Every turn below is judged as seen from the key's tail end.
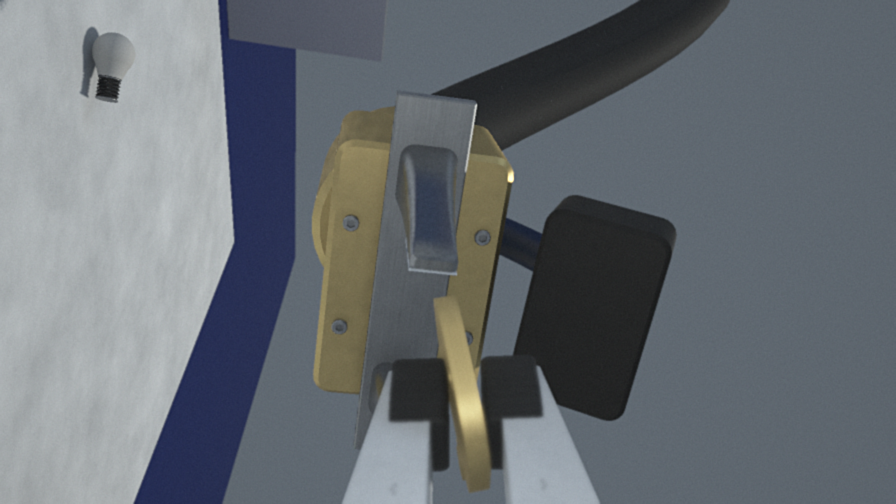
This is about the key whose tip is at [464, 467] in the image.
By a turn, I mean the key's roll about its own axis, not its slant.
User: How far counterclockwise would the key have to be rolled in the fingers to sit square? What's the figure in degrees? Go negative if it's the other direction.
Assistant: -10
